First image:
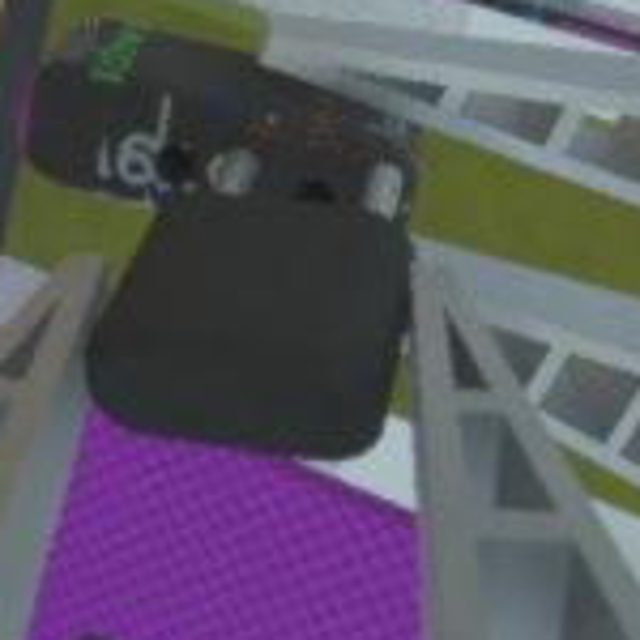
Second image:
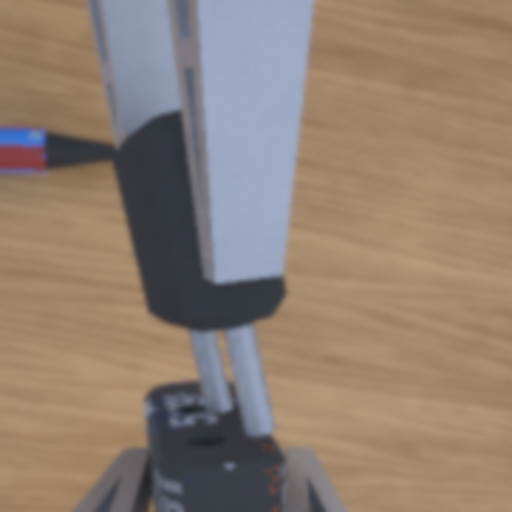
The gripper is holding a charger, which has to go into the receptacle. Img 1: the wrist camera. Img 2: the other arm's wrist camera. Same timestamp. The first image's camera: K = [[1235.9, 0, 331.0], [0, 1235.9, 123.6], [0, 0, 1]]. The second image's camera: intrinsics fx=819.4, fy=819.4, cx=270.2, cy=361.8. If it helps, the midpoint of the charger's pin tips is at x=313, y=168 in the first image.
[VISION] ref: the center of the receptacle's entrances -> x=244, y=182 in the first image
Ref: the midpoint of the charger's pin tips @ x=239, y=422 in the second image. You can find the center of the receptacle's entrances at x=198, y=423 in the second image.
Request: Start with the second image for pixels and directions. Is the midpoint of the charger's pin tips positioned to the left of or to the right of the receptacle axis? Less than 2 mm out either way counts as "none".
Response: right
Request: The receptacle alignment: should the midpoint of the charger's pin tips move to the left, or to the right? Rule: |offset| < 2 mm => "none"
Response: left
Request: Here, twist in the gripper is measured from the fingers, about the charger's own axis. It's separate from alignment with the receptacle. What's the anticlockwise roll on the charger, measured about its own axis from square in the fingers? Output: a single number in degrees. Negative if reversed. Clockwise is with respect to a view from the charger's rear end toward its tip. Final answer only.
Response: 1
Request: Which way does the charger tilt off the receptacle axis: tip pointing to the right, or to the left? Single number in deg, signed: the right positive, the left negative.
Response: 9
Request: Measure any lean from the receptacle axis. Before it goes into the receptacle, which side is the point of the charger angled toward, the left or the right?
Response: It's angled toward the right.
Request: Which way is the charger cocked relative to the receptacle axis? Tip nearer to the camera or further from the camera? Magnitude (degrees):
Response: nearer, 2 degrees
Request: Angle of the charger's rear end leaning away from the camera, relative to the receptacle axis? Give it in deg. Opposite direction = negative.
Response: 2
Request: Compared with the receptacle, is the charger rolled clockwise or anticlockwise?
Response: anticlockwise
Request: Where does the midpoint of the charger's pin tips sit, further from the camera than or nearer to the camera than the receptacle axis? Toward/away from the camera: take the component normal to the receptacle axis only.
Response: nearer
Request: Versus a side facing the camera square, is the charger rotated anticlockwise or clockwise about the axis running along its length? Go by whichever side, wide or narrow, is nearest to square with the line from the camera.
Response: anticlockwise
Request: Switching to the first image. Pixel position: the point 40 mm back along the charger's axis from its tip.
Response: x=237, y=378
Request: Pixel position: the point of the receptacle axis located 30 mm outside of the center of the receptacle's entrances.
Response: x=199, y=300
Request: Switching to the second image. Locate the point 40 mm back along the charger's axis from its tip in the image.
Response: x=180, y=156
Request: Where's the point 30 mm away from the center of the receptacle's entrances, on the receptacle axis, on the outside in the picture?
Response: x=185, y=235
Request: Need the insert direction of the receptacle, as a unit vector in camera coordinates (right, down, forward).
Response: [0.05, 0.98, 0.21]
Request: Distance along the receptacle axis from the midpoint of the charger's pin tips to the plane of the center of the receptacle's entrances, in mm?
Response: 2.1 mm
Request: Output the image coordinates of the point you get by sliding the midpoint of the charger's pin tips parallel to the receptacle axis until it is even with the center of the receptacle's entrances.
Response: x=240, y=435
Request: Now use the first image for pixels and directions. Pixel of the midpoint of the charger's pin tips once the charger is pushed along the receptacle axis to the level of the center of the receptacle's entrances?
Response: x=315, y=161
